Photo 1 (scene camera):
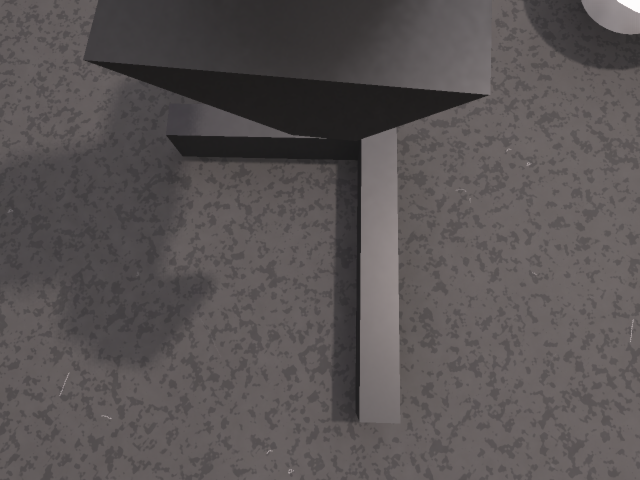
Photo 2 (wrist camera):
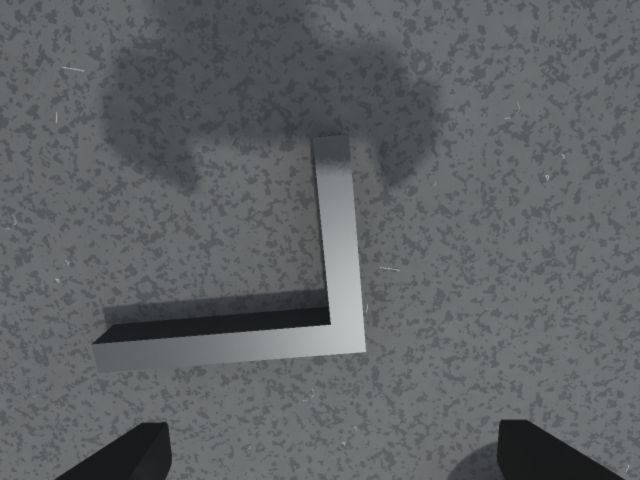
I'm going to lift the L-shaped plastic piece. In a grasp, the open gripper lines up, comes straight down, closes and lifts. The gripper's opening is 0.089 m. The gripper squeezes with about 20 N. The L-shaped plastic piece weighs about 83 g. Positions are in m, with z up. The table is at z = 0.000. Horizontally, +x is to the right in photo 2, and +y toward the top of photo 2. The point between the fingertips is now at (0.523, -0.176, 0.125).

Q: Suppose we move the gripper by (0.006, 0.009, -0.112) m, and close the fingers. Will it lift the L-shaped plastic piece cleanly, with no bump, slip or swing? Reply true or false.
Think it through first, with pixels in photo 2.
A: Open fingertips: (255, 278) and (428, 276)
Their height above the table: 0.013 m
Way in: clear.
The fingers overlap it by 0.011 m from their tips.
Width at the pads: 0.017 m
Once gripped, the pads press on it head-on.
Weight: about 83 g
Center of mass: (273, 296), 0.039 m horizontally from the middle of where it's gripped
The pads can hold that.
Answer: true
